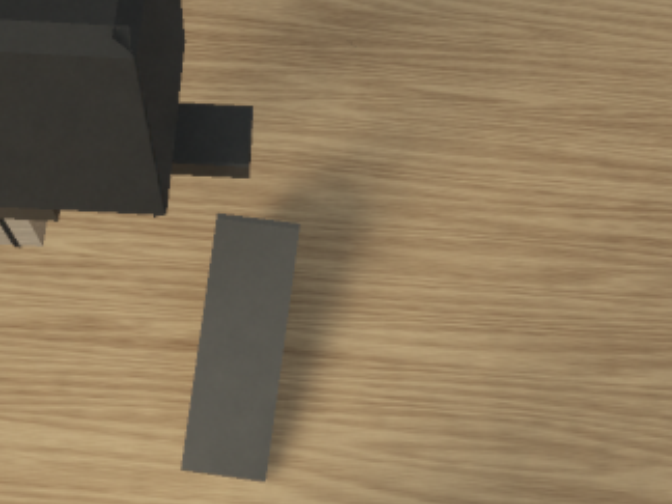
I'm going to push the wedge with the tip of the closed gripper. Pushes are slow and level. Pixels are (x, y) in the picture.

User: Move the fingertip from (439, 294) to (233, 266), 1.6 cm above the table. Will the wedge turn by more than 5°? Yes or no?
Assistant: Yes
